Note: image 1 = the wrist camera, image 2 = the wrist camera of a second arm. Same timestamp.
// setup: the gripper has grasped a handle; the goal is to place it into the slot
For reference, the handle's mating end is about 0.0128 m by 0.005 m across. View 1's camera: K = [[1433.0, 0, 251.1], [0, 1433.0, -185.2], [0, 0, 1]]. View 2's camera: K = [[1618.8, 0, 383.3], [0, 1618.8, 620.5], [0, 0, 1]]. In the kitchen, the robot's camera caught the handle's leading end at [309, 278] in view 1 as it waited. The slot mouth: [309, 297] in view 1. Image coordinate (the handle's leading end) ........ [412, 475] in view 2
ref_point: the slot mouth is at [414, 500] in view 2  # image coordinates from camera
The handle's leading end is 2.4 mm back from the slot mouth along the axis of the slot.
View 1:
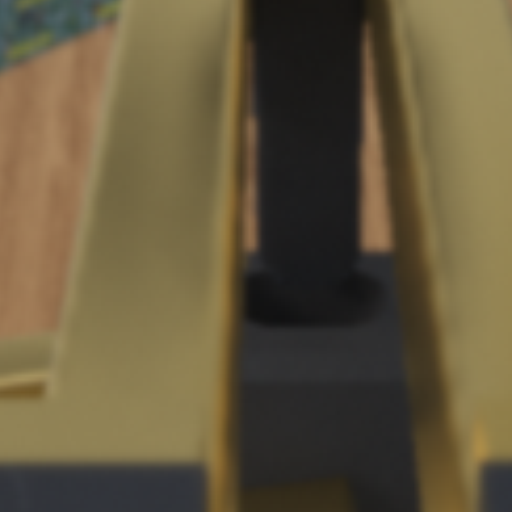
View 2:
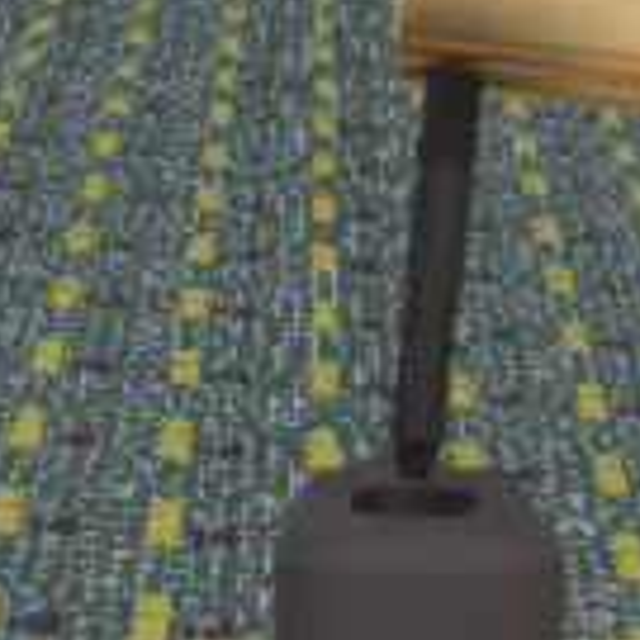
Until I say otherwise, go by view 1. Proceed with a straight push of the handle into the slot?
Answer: No. Swing the handle's back end 6 deg away from the camera, pivoting on its leading end. Then push it straight in.
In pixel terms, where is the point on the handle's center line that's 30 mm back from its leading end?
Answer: [308, 66]
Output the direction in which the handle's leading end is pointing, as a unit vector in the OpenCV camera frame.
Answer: [0.02, 0.92, 0.38]
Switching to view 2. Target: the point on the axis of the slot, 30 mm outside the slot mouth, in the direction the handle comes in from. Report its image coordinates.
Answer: [416, 162]
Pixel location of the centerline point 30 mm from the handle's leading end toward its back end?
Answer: [447, 136]
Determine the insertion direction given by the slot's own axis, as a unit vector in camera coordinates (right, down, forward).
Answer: [0.00, 0.97, 0.23]
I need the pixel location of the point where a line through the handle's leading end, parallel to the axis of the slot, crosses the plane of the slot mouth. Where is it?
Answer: [411, 500]
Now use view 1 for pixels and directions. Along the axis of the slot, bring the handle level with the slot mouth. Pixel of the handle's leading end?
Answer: [309, 295]
